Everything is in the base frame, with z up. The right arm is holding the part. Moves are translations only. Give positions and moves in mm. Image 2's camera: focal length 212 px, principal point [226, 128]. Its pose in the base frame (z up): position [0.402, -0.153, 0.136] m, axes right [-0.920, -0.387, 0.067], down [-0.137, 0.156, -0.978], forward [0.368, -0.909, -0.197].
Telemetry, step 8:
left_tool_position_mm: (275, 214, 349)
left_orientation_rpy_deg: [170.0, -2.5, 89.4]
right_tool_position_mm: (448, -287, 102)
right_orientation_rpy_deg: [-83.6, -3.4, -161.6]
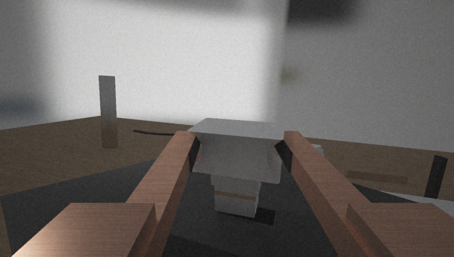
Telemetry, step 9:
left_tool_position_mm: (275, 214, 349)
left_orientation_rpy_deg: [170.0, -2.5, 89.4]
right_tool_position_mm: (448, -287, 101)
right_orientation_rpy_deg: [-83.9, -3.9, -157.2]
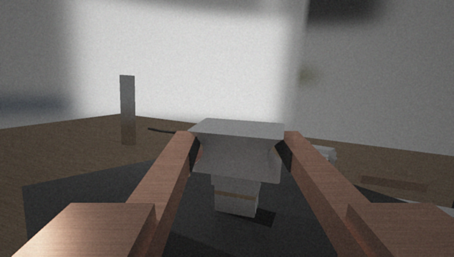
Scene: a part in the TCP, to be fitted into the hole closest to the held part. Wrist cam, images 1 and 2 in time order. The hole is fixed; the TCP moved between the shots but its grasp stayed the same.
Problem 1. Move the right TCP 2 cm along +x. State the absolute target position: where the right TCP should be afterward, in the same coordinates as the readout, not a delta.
(468, -287, 101)
